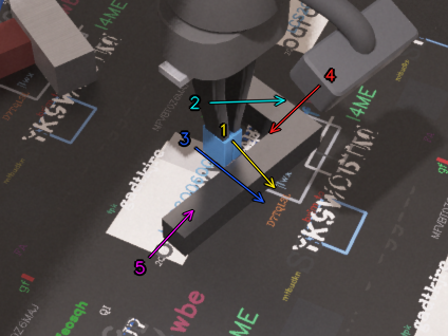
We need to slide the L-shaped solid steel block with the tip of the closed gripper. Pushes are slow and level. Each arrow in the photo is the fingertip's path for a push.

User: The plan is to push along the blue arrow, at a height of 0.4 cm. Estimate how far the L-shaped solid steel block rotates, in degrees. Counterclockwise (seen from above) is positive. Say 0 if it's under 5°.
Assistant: 18
